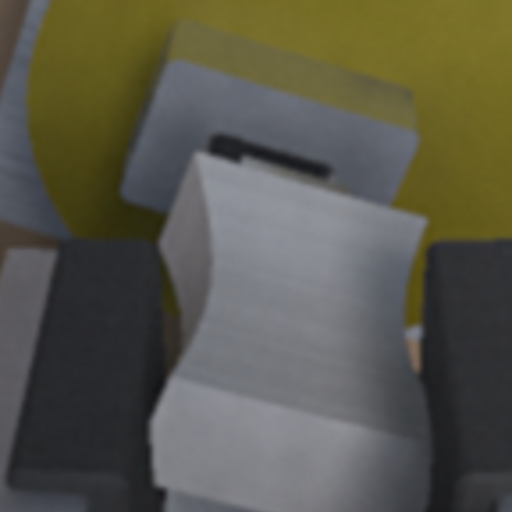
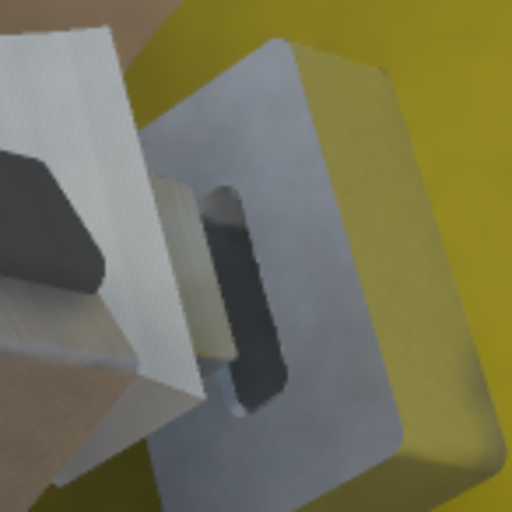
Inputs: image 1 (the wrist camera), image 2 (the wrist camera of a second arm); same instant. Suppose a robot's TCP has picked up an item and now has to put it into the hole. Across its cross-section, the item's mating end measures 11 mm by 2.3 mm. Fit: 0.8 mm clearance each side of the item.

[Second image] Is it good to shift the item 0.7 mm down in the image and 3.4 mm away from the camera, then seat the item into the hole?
Yes. It's already straight, so go ahead.
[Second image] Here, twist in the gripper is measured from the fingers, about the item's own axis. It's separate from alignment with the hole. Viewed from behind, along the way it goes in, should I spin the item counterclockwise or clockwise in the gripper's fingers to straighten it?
counterclockwise
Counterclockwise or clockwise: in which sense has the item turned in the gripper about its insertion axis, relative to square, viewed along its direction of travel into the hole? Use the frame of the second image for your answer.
Clockwise
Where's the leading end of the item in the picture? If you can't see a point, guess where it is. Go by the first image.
(292, 181)
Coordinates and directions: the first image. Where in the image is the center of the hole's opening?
(268, 167)
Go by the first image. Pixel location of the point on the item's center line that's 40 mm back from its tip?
(292, 463)
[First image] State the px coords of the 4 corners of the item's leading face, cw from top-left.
(244, 156), (347, 187), (339, 205), (236, 174)
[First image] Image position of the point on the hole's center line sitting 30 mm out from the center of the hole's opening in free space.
(263, 354)
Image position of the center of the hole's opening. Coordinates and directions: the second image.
(232, 299)
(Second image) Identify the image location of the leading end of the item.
(200, 280)
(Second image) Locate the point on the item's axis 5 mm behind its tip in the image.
(136, 265)
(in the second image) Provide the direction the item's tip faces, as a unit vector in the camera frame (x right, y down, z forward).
[0.73, 0.19, 0.66]
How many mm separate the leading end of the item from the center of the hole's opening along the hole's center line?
6.4 mm
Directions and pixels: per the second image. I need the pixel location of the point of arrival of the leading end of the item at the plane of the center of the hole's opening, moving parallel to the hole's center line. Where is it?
(278, 298)
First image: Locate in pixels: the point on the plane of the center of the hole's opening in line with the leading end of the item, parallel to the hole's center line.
(292, 146)
